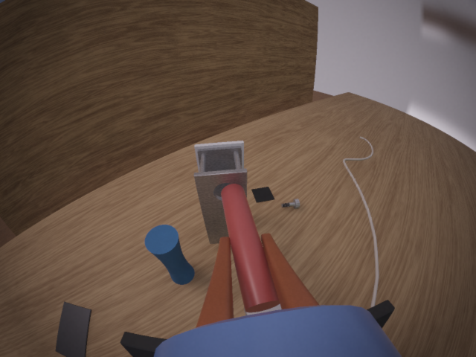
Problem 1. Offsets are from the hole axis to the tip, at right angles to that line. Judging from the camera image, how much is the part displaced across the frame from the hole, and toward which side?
5.9 mm toward the right
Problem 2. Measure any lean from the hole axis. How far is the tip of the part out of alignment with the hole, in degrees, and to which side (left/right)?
5 degrees, left
